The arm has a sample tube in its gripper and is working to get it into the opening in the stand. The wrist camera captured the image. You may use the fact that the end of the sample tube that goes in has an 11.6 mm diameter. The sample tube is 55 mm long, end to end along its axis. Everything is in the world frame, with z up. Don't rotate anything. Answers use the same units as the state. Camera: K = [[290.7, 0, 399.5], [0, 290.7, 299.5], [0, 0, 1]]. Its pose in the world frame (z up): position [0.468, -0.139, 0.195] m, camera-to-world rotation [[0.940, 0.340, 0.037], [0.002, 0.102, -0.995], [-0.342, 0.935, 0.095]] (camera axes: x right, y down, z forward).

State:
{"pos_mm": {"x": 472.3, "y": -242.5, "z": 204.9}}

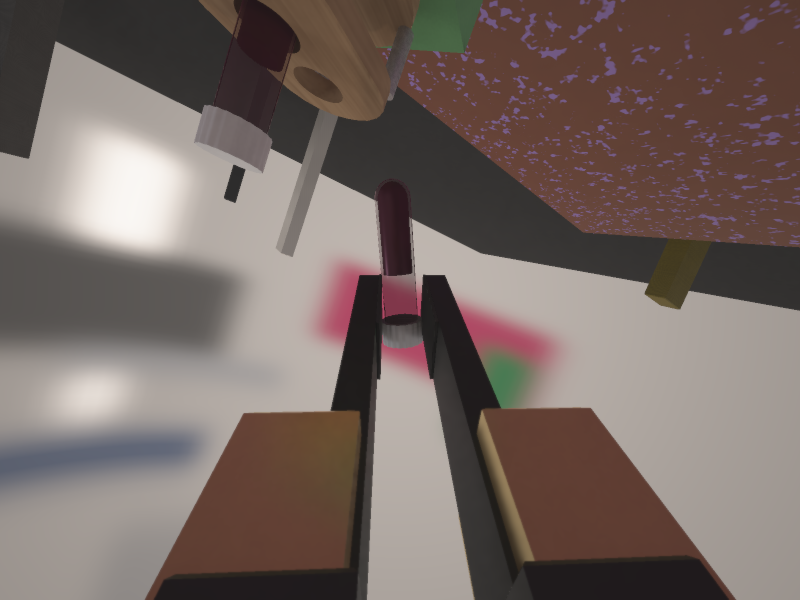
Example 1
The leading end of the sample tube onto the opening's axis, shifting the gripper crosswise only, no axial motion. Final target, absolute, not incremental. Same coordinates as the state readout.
{"x": 444.8, "y": -236.0, "z": 204.9}
